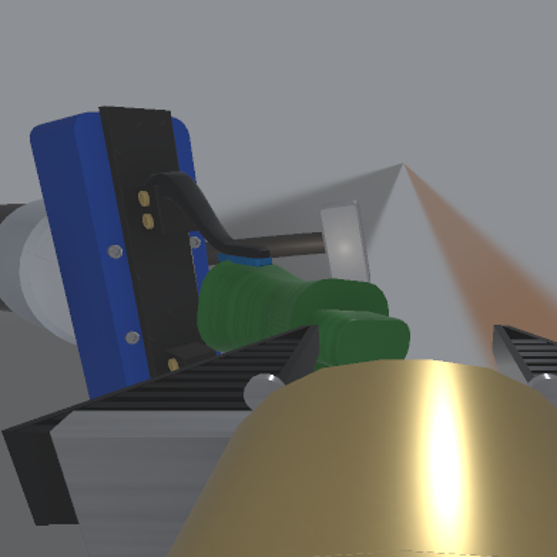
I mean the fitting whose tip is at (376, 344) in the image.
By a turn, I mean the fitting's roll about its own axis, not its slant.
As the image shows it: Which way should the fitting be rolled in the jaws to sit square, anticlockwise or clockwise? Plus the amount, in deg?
Anticlockwise, 14°

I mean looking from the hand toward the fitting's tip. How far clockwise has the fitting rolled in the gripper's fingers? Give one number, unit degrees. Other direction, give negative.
-14
